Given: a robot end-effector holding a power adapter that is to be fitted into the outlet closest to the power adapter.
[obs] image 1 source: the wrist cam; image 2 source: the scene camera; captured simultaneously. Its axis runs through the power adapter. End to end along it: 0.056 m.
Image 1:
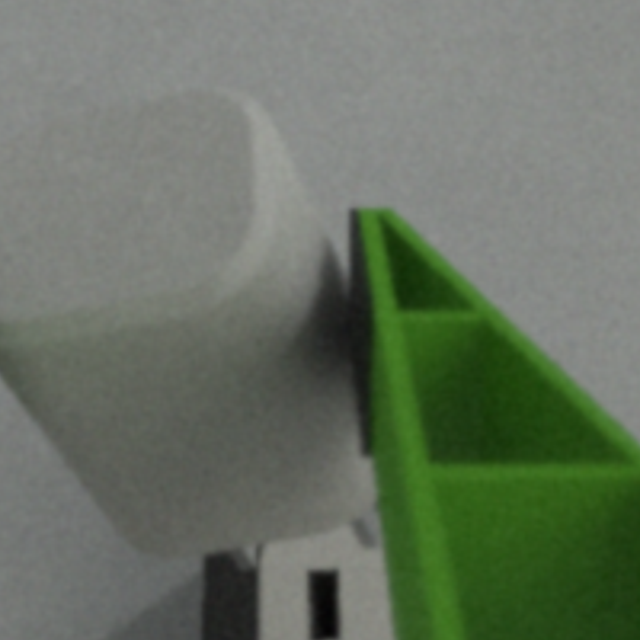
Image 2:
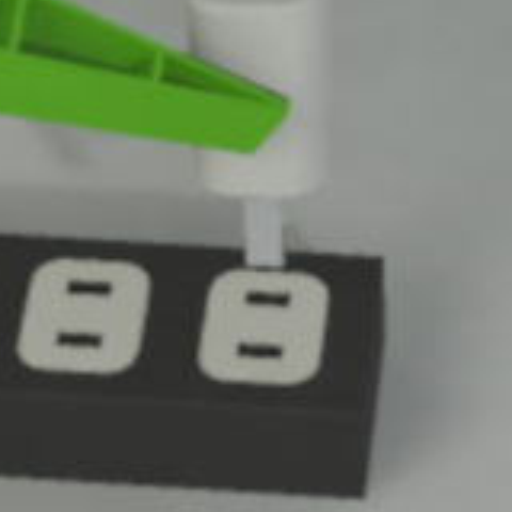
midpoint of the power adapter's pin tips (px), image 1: (309, 531)
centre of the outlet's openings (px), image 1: (384, 602)
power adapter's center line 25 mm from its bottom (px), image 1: (230, 402)
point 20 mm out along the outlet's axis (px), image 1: (371, 500)
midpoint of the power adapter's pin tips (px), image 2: (269, 244)
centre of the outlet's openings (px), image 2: (263, 324)
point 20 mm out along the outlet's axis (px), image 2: (260, 246)
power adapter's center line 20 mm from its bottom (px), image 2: (265, 149)
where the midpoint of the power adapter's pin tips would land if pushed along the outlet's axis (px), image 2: (271, 298)
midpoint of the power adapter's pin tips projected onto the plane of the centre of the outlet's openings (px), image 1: (321, 599)

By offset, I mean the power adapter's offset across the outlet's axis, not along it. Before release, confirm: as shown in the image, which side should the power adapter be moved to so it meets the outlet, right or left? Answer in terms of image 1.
Right

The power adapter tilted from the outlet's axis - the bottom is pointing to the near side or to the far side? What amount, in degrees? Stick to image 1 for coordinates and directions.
0 deg

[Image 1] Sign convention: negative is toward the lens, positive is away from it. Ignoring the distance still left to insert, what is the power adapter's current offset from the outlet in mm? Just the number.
1

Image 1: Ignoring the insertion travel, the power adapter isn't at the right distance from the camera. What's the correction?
Bring it closer to the camera.

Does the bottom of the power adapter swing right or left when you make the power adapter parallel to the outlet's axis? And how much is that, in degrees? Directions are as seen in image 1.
left, 12 deg

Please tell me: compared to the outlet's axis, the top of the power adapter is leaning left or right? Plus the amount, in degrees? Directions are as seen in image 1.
left, 12 deg
